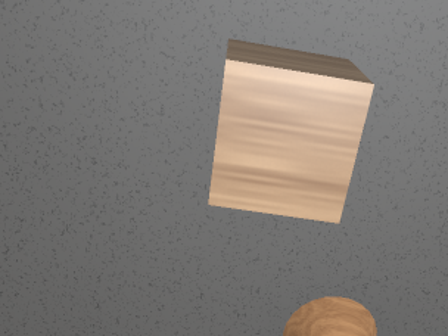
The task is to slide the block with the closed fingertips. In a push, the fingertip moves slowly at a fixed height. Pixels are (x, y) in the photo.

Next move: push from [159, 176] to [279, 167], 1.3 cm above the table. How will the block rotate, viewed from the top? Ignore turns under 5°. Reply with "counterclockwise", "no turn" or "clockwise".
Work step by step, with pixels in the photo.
In the photo, it goes mostly right.
The center of mass is at [282, 128]. Projected to the push's height, it's at [280, 119].
The push's line passes below the center of mass.
Pushing right, below the center of mass, turns it counterclockwise.
Answer: counterclockwise
